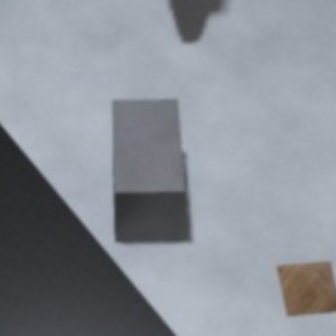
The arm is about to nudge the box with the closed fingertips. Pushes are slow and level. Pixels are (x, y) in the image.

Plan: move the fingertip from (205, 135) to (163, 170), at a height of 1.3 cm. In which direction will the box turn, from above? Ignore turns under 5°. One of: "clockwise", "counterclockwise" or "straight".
counterclockwise
